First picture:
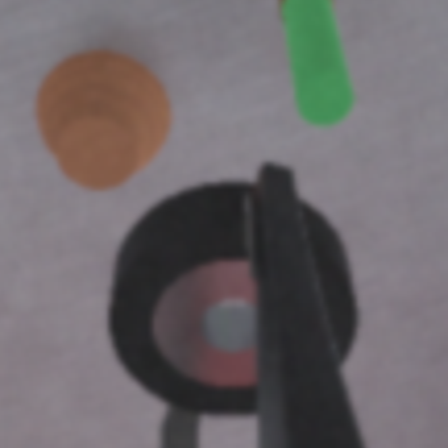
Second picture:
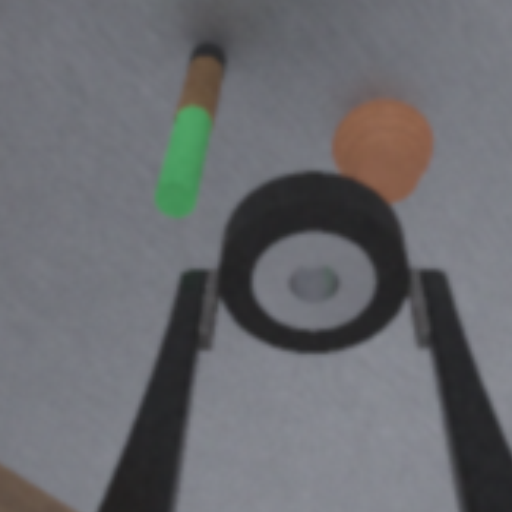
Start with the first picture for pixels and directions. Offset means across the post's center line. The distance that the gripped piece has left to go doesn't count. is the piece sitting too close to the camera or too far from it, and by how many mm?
too far from the camera, 25.7 mm
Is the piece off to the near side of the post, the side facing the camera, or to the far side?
far
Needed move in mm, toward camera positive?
25.7 mm
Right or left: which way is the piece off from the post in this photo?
It's off to the left.
